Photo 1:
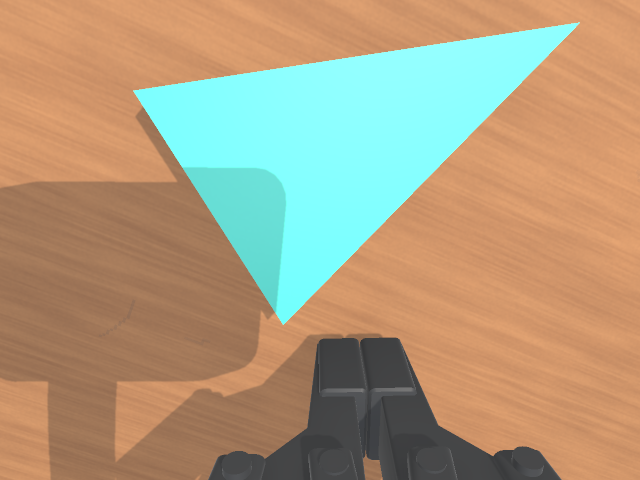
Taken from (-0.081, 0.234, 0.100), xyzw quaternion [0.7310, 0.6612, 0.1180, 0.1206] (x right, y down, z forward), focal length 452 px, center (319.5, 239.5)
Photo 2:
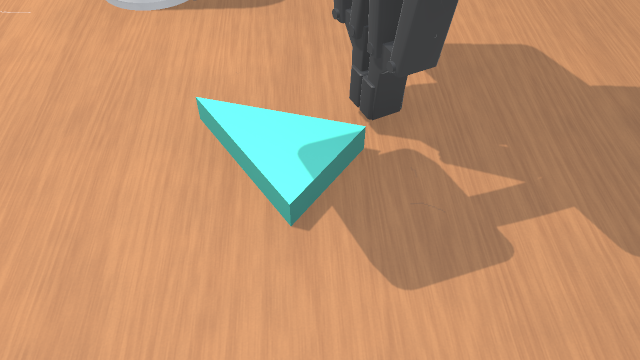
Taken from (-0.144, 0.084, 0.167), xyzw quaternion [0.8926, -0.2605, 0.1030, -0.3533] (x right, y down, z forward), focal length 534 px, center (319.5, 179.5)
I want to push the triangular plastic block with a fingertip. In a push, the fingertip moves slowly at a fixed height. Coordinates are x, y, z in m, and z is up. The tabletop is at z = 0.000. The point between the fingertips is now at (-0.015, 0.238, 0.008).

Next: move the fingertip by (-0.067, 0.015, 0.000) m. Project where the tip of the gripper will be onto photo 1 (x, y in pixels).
(410, 65)

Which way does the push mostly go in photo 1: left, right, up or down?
up

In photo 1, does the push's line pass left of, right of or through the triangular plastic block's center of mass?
Right of it

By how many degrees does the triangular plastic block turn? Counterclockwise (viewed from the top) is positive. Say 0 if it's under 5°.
19
